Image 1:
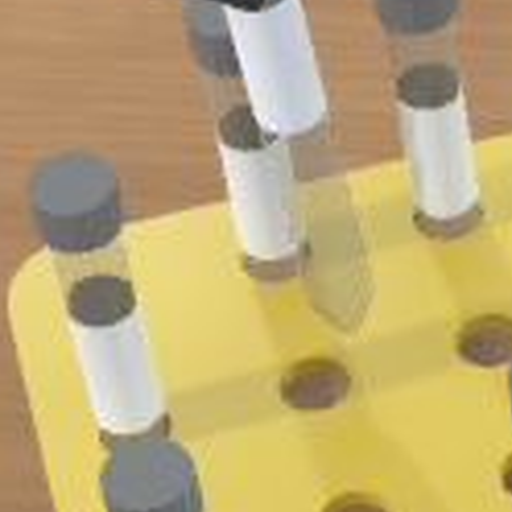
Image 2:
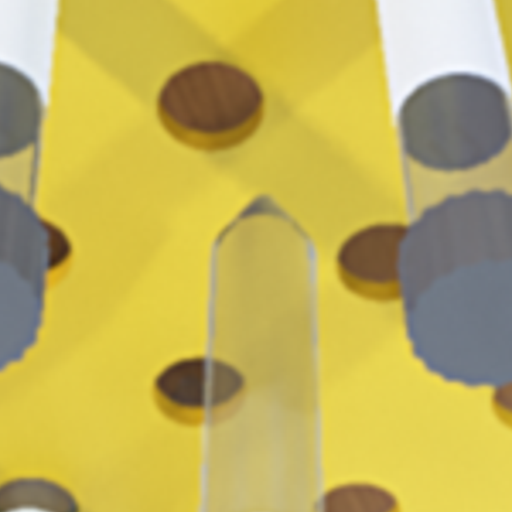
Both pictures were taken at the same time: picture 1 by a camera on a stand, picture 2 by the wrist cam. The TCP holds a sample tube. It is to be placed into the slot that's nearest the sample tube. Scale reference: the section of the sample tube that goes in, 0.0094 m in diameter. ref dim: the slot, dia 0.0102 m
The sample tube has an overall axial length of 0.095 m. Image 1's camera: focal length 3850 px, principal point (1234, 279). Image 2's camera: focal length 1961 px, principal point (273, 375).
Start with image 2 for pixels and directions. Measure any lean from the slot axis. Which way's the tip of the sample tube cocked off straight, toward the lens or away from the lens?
Away

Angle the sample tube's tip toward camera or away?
toward

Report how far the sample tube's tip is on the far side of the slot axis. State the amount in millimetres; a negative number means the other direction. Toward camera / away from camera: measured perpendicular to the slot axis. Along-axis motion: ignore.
5

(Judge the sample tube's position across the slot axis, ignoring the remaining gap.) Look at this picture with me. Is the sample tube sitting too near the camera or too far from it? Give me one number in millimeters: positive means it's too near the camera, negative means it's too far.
-5 mm

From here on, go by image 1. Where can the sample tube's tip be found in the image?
(351, 329)

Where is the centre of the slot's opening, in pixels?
(314, 384)

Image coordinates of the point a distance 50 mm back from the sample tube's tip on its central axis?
(286, 92)

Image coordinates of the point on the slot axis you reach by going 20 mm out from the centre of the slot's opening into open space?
(297, 294)

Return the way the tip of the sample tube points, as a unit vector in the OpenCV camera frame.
[0.00, 0.64, 0.76]

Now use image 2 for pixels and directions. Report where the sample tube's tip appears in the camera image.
(263, 204)

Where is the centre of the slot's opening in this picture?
(211, 107)

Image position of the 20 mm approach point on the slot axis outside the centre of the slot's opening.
(212, 237)

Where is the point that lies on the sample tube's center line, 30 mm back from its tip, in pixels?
(262, 415)

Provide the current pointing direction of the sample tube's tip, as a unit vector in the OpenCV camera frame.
[0.00, -0.64, 0.77]

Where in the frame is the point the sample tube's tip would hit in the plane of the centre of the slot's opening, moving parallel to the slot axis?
(260, 145)

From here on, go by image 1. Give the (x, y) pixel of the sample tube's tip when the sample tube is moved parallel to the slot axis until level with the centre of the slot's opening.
(358, 370)
